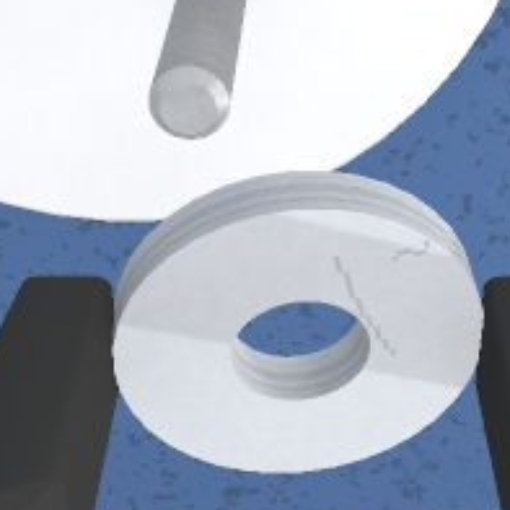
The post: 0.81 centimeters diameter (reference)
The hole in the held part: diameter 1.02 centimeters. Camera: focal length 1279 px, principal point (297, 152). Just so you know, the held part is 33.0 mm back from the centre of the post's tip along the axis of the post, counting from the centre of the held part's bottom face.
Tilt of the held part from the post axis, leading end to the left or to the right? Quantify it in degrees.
8° left
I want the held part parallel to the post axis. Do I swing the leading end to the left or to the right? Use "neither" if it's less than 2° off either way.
Right
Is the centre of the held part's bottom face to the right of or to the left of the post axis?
Right
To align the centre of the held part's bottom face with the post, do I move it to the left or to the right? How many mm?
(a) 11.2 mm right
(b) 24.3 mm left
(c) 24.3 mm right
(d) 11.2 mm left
d
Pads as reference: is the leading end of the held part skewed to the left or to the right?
Left
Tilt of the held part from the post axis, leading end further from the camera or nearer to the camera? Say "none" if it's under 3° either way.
Nearer
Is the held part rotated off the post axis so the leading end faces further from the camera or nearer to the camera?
Nearer
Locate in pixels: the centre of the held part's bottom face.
(294, 309)
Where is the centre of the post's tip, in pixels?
(187, 108)
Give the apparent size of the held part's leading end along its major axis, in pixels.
358
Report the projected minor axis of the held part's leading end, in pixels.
257
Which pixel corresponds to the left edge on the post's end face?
(158, 104)
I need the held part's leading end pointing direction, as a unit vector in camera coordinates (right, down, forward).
[-0.10, -0.60, 0.79]
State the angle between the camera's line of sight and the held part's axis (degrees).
45
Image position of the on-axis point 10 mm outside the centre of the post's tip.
(177, 157)
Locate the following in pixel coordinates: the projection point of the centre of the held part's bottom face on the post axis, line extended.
(144, 304)
